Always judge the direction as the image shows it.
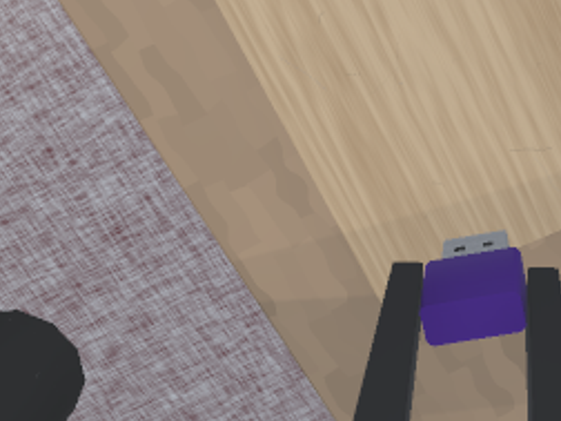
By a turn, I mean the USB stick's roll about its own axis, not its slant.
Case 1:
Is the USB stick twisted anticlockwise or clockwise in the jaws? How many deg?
13° anticlockwise
